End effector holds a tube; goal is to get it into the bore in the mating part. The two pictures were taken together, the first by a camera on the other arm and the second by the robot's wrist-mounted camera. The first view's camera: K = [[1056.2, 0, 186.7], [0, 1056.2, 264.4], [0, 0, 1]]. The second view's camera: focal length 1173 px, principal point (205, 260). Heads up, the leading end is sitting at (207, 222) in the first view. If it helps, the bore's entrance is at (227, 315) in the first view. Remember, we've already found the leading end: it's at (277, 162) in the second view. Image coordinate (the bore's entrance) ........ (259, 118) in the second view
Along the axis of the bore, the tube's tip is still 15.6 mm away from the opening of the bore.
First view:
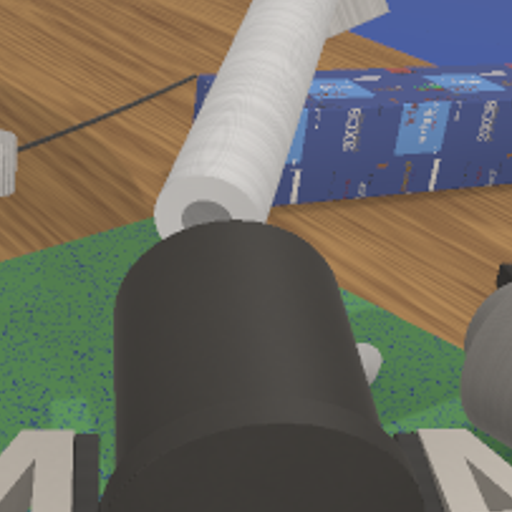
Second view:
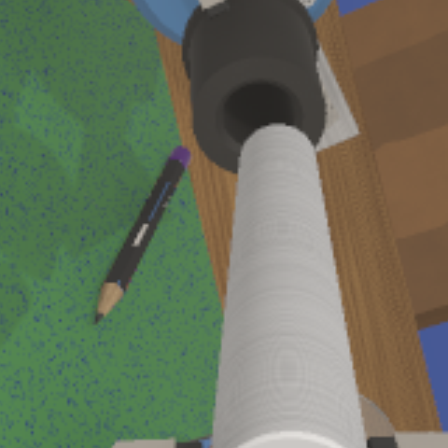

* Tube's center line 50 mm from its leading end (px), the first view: (279, 42)
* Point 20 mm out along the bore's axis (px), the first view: (212, 216)
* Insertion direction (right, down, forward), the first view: [0.06, 0.57, -0.82]
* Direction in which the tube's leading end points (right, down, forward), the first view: [-0.24, 0.59, -0.77]
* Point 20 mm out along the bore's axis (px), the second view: (266, 175)
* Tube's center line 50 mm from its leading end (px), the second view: (281, 248)
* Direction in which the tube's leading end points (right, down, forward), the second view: [0.05, -0.31, 0.95]
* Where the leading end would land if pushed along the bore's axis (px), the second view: (271, 119)
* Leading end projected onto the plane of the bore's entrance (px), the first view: (219, 300)

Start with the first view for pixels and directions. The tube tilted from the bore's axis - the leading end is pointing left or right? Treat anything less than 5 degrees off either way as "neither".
Left

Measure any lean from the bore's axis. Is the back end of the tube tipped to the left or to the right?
right

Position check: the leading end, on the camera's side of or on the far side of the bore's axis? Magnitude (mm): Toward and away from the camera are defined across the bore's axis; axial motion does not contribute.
Camera's side, 2.2 mm

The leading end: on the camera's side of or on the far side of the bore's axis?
Camera's side
